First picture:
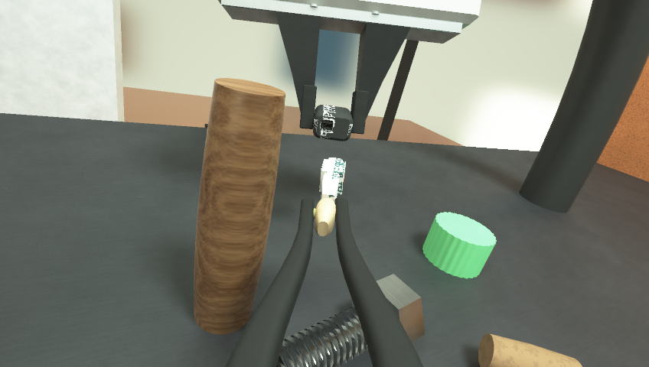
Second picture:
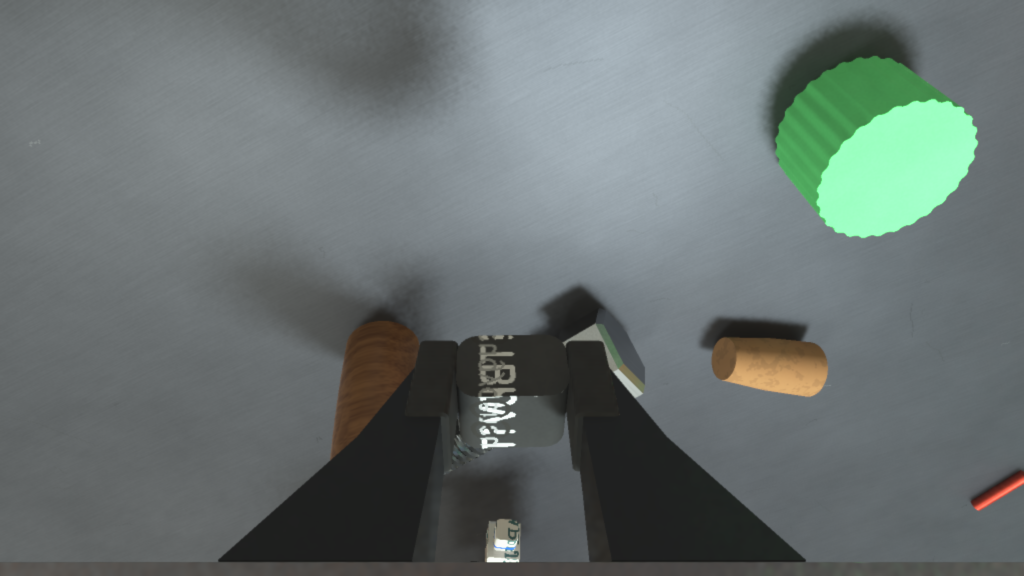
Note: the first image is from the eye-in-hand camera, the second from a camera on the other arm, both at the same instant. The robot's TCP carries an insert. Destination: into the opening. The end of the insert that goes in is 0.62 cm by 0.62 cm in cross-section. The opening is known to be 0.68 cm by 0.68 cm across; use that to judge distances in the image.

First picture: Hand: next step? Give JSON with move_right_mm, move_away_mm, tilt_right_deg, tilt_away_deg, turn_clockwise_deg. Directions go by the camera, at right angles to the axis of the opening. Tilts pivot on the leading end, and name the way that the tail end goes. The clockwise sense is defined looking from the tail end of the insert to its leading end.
{"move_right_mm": -2.6, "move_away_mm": -2.2, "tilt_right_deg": 7, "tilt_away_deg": -3, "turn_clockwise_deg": 3}
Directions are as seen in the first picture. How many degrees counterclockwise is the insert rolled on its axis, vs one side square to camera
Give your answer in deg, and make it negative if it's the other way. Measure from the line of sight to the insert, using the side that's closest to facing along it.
4
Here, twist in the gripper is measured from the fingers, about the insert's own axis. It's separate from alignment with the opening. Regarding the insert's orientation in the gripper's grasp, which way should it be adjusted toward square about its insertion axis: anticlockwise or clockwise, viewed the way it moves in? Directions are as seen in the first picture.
Anticlockwise
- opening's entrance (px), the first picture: [326, 126]
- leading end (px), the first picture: [335, 164]
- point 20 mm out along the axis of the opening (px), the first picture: [327, 136]
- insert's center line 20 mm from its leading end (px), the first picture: [330, 187]
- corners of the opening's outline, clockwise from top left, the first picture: [321, 119], [333, 121], [331, 132], [320, 131]
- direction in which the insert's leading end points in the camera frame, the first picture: [0.11, -0.50, 0.86]
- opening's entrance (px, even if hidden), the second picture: [494, 423]
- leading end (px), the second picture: [507, 529]
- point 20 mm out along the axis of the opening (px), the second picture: [495, 472]
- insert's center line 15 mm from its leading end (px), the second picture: [501, 550]
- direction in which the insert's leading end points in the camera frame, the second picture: [0.12, -0.67, -0.73]
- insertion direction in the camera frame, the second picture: [0.01, -0.73, -0.68]
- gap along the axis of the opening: 52.1 mm
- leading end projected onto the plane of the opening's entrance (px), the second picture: [508, 417]
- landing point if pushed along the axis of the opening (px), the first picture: [331, 129]
